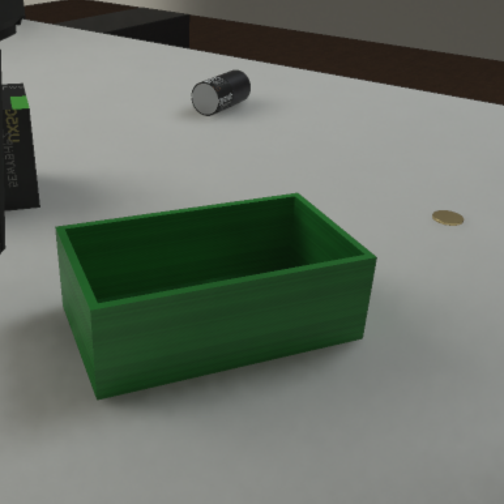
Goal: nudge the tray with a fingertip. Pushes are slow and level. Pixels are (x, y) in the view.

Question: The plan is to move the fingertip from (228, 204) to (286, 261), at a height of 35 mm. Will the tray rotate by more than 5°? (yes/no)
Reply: yes
